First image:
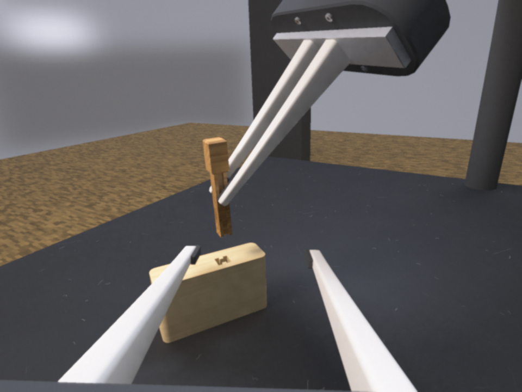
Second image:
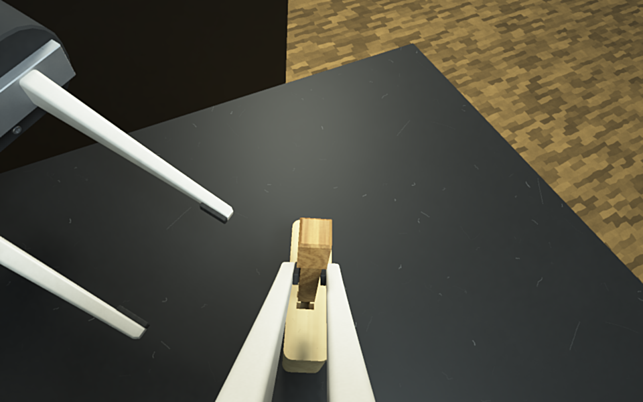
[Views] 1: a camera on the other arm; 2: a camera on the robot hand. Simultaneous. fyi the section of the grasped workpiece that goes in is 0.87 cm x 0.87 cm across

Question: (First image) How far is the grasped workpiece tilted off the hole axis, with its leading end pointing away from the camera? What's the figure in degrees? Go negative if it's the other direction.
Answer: 2

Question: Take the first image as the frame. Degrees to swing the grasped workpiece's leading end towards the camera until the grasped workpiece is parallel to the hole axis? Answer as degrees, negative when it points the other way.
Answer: 2

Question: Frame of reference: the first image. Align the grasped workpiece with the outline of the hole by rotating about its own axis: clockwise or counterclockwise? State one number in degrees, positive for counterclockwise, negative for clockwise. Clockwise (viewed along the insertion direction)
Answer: 0

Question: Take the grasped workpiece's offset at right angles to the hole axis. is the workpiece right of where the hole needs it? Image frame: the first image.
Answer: yes

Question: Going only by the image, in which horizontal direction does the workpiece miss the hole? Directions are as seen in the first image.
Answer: Rightward
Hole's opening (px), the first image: (222, 260)
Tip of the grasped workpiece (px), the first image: (224, 233)
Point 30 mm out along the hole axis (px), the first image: (219, 223)
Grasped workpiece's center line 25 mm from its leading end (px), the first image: (221, 201)
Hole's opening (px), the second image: (305, 300)
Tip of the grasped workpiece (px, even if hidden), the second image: (306, 293)
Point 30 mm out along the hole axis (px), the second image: (309, 282)
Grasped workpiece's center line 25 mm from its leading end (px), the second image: (309, 275)
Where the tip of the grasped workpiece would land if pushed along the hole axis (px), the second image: (303, 305)
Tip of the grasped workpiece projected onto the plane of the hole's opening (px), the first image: (226, 259)
